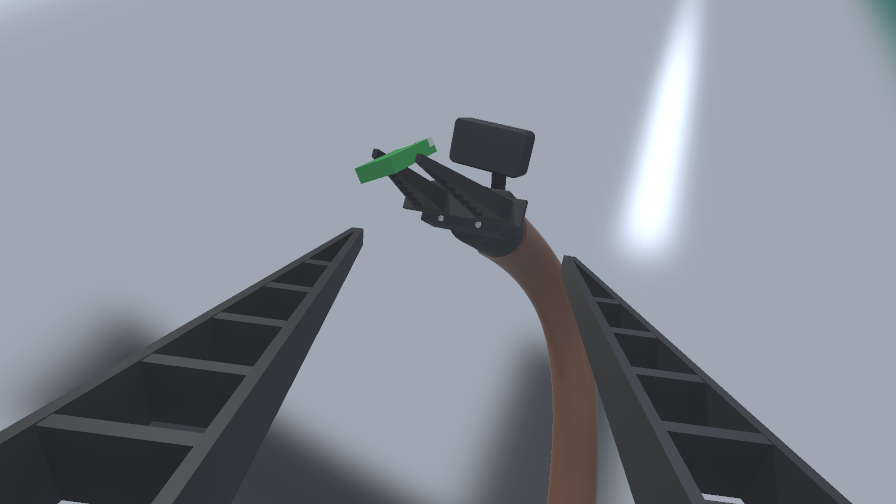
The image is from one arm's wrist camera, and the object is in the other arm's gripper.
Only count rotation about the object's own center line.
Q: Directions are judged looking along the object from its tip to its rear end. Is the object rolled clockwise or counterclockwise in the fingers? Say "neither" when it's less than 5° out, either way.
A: Counterclockwise
